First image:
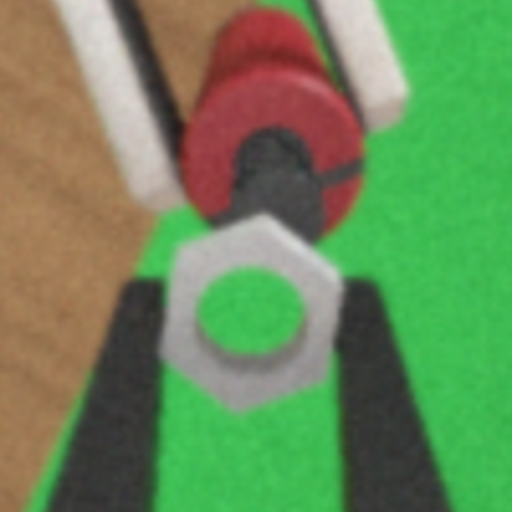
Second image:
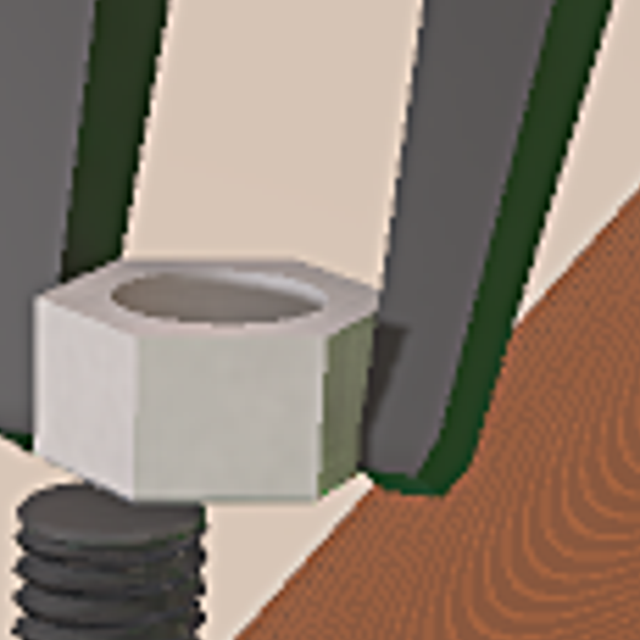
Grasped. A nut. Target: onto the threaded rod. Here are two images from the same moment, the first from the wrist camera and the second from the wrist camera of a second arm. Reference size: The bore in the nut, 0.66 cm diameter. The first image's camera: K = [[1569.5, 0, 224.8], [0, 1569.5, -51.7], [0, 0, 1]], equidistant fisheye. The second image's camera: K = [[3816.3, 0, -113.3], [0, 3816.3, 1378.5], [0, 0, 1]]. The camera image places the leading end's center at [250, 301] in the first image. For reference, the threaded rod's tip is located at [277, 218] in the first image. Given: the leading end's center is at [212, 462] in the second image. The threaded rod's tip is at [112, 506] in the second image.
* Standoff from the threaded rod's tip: 0 mm
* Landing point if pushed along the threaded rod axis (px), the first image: [250, 301]
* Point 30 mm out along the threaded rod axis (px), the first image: [289, 355]
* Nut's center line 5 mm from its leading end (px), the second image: [219, 300]
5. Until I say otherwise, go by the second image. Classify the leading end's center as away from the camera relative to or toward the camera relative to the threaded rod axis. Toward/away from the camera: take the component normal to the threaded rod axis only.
Away
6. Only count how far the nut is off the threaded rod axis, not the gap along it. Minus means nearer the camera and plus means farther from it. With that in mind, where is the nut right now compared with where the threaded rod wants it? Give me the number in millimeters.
+4 mm
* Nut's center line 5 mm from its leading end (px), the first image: [250, 322]
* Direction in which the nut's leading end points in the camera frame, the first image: [0.02, -0.02, 1.00]
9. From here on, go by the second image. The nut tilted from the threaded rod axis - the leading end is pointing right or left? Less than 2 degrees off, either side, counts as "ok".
ok
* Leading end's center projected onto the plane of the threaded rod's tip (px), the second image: [212, 466]
